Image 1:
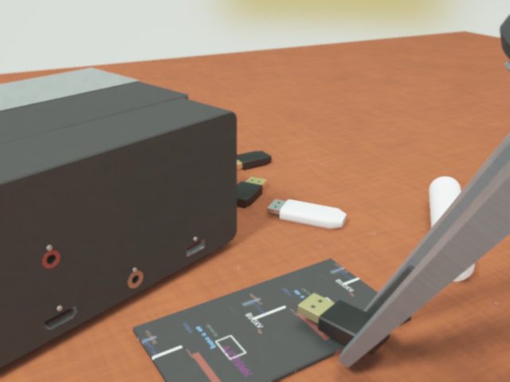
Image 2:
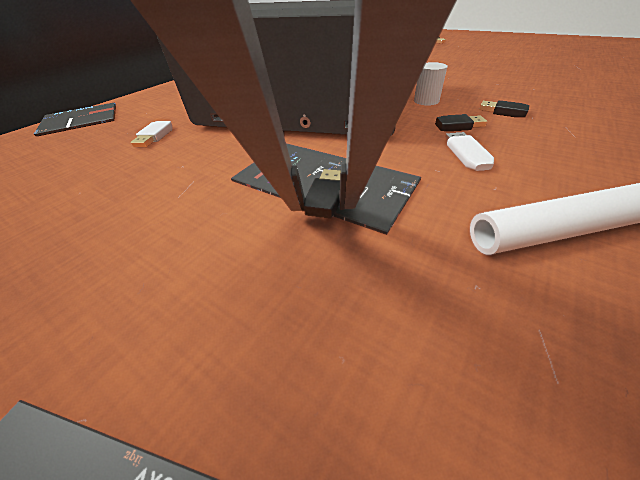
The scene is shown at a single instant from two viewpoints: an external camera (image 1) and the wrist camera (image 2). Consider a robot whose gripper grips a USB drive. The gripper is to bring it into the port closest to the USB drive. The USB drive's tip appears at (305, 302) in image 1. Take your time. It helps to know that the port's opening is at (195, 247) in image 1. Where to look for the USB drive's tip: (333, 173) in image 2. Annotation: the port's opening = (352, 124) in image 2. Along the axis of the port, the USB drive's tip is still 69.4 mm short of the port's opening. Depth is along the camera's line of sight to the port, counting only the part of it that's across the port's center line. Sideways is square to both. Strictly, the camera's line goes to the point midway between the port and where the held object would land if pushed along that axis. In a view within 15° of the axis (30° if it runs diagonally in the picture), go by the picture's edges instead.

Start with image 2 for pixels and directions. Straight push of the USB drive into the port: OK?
Yes. It's lined up and straight, so slide it straight in.
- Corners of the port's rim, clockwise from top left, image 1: (186, 248), (204, 239), (204, 247), (186, 256)
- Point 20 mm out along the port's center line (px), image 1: (223, 261)
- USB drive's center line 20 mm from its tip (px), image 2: (325, 192)
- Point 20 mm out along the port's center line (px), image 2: (348, 136)
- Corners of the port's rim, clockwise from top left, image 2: (344, 121), (361, 122), (360, 128), (344, 127)
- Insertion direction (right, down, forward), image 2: [0.23, -0.69, 0.68]
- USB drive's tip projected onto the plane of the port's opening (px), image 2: (353, 125)
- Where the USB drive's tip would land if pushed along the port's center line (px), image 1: (195, 247)
